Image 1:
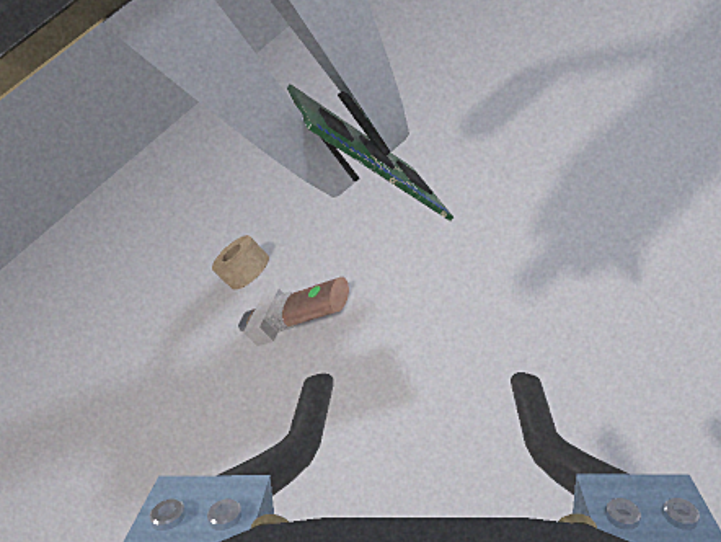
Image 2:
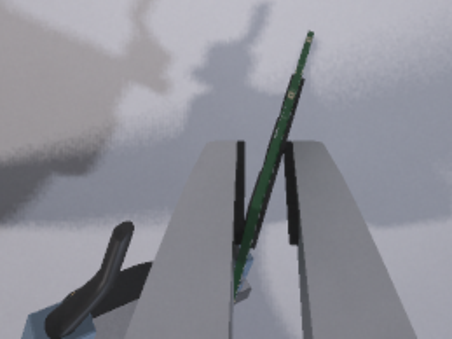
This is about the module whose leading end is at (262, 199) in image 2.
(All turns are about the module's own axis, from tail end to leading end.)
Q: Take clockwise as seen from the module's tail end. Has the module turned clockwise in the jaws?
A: yes
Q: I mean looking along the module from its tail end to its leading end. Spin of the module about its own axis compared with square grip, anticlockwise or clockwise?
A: clockwise
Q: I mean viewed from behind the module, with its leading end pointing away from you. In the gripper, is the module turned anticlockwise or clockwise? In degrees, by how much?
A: clockwise, 18°
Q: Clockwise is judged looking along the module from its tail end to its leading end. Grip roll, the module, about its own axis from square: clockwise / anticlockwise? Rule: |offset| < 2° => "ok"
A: clockwise
